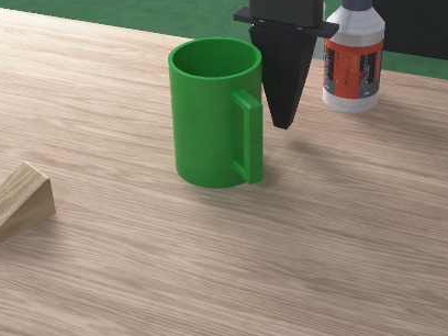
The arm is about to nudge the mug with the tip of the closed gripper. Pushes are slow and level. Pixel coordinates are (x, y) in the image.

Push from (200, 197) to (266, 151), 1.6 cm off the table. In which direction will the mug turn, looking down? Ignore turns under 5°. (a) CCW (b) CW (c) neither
a
